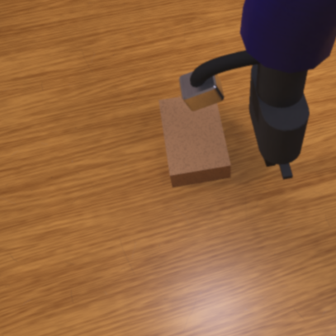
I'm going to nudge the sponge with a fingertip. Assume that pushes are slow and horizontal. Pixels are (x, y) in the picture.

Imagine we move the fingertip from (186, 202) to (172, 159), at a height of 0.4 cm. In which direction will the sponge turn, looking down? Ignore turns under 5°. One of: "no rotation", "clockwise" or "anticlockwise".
clockwise
